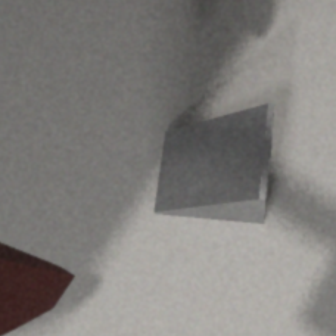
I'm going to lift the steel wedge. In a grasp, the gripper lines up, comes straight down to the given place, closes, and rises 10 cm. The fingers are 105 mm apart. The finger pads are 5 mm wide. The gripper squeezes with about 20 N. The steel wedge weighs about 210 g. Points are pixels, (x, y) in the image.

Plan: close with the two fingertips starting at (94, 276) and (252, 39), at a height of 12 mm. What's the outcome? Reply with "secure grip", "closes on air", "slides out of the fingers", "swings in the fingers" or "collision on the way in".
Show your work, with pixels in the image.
Way in: clear.
The fingers overlap it by 4 mm from their tips.
They meet a corner or a slope.
That's too steep for friction to hold.
Answer: slides out of the fingers
